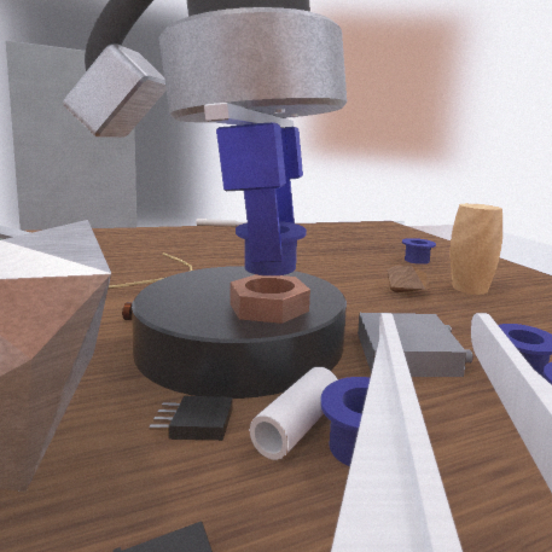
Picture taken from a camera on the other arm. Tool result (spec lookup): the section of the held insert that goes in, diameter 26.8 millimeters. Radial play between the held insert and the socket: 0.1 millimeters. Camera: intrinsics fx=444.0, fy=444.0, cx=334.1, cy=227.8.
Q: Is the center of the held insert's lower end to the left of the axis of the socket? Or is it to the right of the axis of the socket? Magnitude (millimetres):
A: 0 mm
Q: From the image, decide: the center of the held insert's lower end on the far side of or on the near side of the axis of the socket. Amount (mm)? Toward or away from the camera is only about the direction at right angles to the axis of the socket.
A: near side, 7 mm
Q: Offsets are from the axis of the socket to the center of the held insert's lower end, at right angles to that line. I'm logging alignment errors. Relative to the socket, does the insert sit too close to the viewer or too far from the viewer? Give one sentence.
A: It sits too close to the viewer.
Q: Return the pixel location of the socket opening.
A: (270, 285)
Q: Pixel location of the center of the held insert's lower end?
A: (270, 267)
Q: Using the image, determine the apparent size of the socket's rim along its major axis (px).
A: 50 px
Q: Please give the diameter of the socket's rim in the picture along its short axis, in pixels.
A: 16 px
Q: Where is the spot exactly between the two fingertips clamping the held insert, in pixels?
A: (276, 252)
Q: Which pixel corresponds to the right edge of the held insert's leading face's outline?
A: (295, 267)
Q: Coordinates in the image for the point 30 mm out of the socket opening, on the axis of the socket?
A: (272, 231)
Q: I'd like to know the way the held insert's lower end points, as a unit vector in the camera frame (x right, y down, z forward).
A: [-0.06, 0.97, 0.25]
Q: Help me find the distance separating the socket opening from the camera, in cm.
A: 24.7 cm
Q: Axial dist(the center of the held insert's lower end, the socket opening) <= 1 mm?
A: no
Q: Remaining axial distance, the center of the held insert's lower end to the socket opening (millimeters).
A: 12 mm
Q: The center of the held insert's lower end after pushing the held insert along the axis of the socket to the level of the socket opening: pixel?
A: (269, 289)
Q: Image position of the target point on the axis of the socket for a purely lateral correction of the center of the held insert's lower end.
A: (270, 263)
